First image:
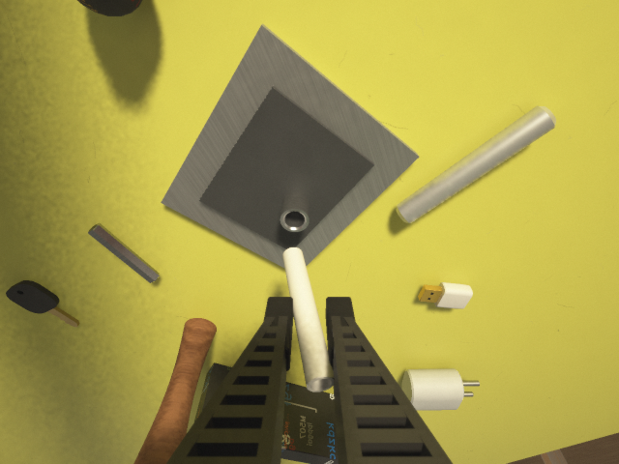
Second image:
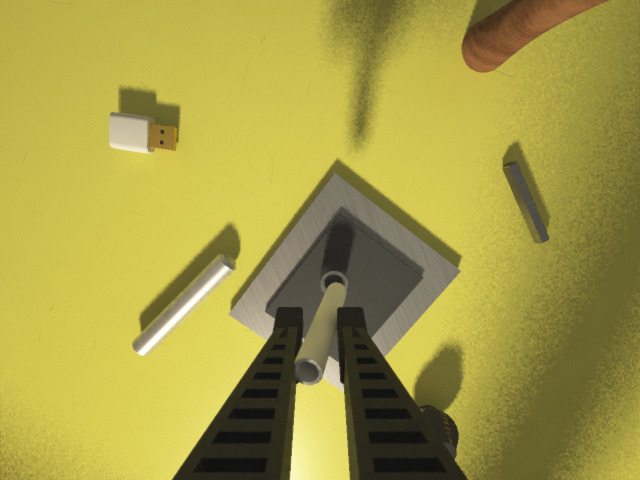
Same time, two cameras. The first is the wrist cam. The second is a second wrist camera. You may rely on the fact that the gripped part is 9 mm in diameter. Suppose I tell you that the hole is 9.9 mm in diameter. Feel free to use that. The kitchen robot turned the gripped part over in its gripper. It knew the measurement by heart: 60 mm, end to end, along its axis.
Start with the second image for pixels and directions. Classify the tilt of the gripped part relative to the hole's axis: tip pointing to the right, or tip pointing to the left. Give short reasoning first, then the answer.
Tip at (336, 291)
50 mm back along its center line: (314, 352)
If it were straight, that would be at (344, 352)
The difference has a component of 29.8 px to the left
At about 3.26 px/mm, that's 29.8 / 3.26 = 9.1 mm
Its back end leans asin(9.1 / 50) = 10° that way, so its tip points to the right
=> right

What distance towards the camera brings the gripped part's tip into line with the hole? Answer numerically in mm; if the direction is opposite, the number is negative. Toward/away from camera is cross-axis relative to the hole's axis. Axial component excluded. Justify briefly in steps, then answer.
The second image: tip at (336, 291), hole at (334, 284)
The first image: tip at (292, 255), hole at (294, 220)
Let g be the gap along the axis, d the offset away from the second image's camera, and s the offset to the right in the second image
s ≈ 0.7 mm
In the second image it looks 3.6 mm out along the axis: 0.35 g + 0.94 d - 0.01 s = 3.6
In the first image it looks 15.4 mm out along the axis: 0.59 g - 0.79 d + 0.16 s = 15.4
Solving: g = 20.7 mm, d = -3.9 mm
=> -3.9

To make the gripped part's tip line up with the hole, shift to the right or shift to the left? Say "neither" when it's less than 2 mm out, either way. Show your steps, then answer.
Tip at (336, 291), hole at (334, 284)
Gap along the axis ≈ 20.8 mm
Pushed straight in, it lands at (334, 276)
Its miss has a component of 1.4 px to the right
Scale that way ≈ 1.96 px/mm
Offset = 1.4 / 1.96 = 0.7 mm
=> neither

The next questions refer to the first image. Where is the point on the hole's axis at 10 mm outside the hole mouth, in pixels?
(293, 233)

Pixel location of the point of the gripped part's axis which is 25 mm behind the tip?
(301, 297)

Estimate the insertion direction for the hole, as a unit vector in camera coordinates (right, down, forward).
[0.00, -0.61, 0.79]

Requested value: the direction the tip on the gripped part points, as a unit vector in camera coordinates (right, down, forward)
[-0.18, -0.60, 0.78]

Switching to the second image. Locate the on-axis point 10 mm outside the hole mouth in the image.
(334, 291)

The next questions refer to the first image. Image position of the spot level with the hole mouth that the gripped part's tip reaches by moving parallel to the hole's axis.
(294, 226)

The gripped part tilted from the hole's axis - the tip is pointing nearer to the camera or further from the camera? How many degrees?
1 deg further

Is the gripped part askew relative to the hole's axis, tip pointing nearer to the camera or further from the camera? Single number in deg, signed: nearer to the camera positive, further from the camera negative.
-1

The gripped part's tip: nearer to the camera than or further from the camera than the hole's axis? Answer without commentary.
further

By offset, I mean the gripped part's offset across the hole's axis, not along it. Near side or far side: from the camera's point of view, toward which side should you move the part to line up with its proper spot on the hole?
Near side
